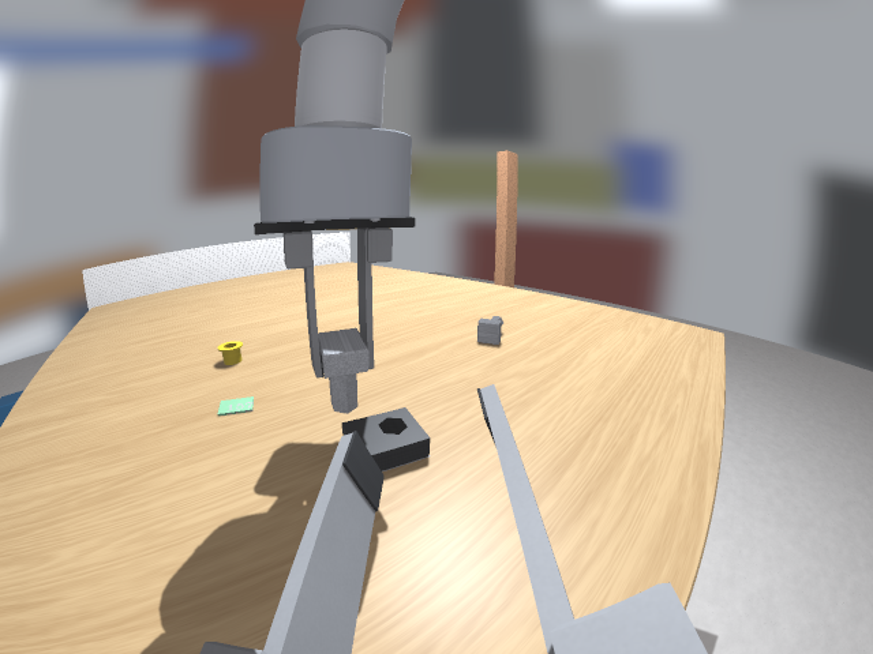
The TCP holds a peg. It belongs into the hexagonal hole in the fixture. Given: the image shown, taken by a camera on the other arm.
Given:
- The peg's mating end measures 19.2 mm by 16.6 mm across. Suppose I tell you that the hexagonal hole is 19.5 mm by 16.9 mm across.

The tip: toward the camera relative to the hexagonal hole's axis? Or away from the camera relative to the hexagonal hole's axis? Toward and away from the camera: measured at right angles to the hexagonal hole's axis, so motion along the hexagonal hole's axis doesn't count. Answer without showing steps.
Away
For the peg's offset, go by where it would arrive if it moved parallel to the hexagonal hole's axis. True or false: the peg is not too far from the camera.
False
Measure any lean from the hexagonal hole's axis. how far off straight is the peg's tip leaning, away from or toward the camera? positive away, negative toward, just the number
+8°
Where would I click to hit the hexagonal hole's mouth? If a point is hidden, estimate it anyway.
[392, 425]
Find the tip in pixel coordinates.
[344, 405]
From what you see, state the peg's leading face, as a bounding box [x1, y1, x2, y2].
[333, 398, 355, 413]
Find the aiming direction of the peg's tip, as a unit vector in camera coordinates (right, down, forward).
[-0.11, 0.86, 0.49]
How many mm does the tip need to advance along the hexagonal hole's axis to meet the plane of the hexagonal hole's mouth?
4.7 mm
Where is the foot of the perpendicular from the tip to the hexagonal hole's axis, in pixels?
[392, 420]
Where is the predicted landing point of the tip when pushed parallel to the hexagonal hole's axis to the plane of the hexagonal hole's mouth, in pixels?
[344, 411]
